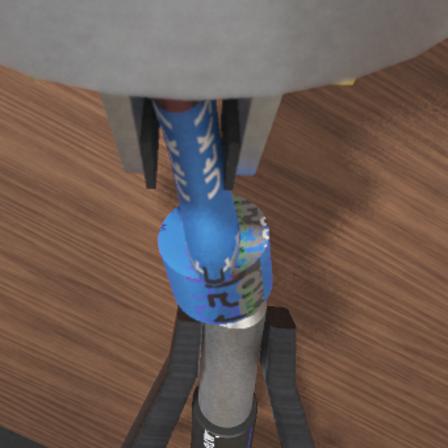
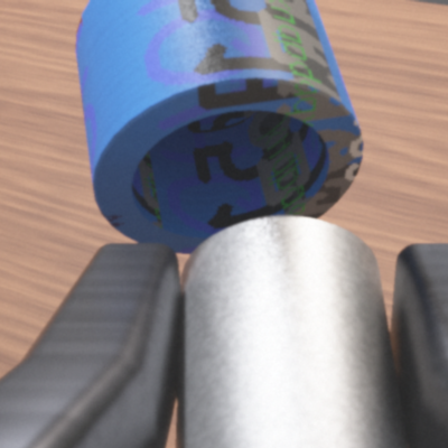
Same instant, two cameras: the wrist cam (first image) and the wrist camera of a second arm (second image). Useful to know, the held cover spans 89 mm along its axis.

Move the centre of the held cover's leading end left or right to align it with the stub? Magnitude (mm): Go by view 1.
right, 5 mm
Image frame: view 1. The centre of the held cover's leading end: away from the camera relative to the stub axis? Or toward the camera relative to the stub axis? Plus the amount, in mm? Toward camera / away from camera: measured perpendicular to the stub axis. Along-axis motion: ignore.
toward, 3 mm
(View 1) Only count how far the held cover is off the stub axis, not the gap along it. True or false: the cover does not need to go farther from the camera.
False
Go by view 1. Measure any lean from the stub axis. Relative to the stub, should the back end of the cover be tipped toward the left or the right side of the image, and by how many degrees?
Toward the right side, 8.9 degrees
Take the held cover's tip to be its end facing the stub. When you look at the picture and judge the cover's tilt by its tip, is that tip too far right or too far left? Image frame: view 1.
The tip is too far right.
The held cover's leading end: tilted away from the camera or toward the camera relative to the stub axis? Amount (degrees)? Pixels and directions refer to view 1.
away, 8.0°
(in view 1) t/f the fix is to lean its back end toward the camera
false
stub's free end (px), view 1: (234, 297)
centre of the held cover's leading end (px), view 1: (221, 278)
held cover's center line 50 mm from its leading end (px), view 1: (199, 164)
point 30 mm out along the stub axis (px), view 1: (240, 232)
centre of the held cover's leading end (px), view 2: (232, 181)
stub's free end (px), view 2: (279, 268)
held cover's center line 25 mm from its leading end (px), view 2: (198, 39)
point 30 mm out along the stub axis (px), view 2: (268, 99)
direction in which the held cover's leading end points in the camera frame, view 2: [0.22, 0.86, -0.46]
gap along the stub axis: 12 mm
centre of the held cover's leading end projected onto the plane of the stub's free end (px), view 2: (234, 257)
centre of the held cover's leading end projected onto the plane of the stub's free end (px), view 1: (219, 302)
